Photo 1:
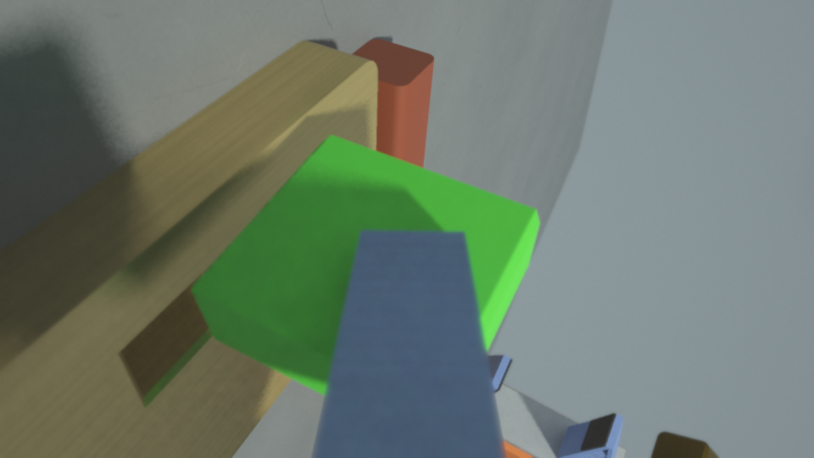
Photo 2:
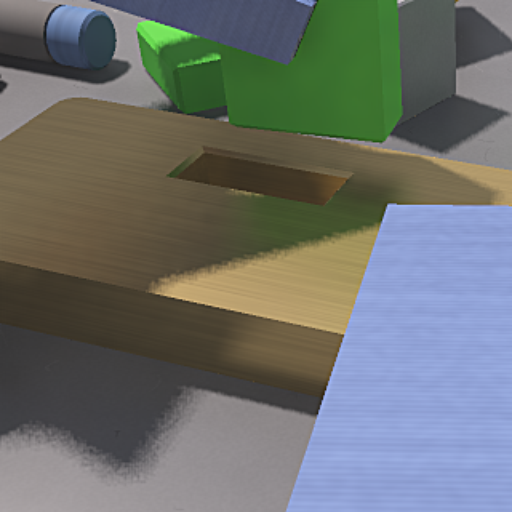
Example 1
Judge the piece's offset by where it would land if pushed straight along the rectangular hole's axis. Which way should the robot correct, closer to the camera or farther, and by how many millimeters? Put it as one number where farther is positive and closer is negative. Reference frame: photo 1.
+7 mm
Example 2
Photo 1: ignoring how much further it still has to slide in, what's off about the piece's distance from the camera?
it's too close
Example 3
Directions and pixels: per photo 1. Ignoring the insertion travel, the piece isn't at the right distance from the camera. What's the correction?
Move it farther from the camera.
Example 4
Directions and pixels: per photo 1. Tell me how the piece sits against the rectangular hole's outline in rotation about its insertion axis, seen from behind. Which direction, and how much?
Counterclockwise, 6.5 degrees
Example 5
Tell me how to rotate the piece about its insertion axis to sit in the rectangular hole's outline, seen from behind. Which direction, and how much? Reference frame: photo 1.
Clockwise, 6.5 degrees
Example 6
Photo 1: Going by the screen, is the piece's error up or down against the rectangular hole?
The error is up on the screen.
